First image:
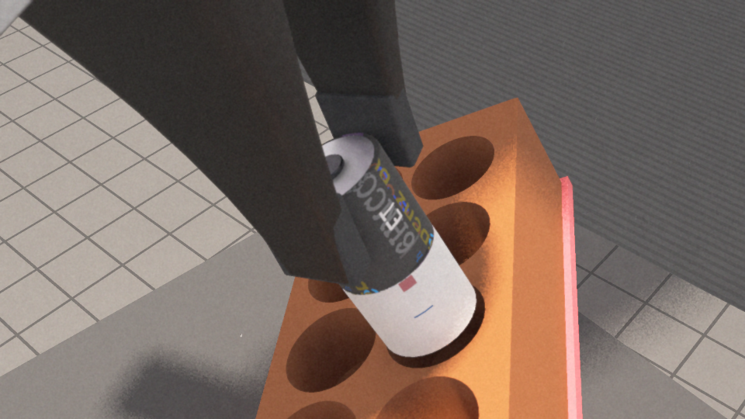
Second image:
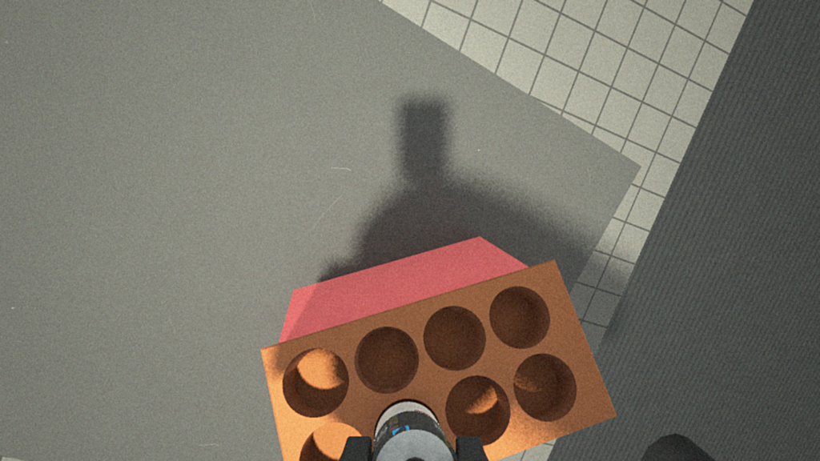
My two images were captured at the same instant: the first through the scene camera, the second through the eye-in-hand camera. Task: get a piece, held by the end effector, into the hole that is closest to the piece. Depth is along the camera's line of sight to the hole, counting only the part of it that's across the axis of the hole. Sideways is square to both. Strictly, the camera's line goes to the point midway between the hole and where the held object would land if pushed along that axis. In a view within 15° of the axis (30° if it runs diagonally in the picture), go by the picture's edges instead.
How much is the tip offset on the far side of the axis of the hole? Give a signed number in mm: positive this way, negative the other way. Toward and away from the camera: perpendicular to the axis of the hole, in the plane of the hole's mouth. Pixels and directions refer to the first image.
0

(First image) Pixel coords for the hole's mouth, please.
(434, 322)

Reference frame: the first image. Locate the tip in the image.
(428, 315)

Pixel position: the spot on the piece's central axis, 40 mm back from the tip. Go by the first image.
(349, 203)

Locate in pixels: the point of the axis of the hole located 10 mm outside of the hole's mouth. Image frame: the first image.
(416, 297)

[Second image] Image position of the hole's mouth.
(407, 434)

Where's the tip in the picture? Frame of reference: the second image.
(407, 436)

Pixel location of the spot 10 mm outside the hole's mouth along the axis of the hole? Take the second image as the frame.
(408, 440)

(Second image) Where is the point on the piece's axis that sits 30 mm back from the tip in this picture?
(411, 455)

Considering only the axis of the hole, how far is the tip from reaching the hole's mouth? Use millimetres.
3 mm

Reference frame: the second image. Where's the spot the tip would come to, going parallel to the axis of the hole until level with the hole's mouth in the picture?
(407, 434)

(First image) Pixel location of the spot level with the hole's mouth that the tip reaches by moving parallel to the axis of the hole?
(434, 323)
